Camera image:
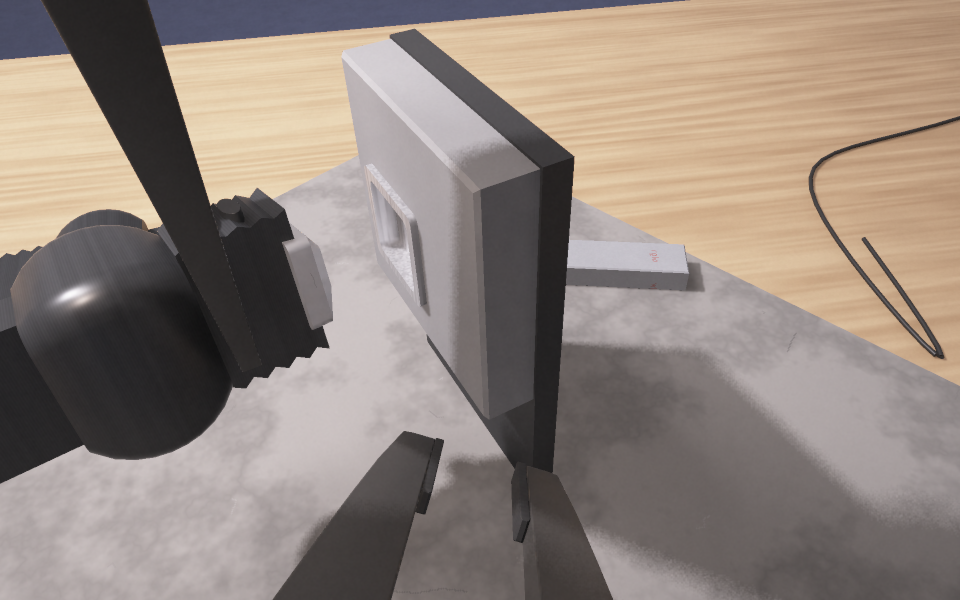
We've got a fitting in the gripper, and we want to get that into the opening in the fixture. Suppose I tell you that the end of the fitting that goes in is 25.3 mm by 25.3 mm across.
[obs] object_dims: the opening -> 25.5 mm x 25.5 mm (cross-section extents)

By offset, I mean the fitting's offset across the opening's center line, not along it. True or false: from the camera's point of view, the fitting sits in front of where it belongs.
True
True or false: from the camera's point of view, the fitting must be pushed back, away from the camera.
True
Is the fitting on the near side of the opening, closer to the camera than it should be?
Yes
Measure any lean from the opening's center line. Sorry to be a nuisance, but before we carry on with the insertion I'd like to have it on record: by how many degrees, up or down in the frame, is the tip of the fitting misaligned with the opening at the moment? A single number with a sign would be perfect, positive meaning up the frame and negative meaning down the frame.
+3°
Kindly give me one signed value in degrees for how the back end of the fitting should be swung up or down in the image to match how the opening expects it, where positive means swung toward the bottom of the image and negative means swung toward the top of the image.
-3°
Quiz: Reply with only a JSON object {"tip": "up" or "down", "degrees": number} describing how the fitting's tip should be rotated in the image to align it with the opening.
{"tip": "down", "degrees": 3}
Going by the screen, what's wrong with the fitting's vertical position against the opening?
It's high
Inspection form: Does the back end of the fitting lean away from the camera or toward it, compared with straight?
The back end leans 6° toward the camera.
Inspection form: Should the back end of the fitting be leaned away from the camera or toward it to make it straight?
The back end should be leaned 6° away from the camera.
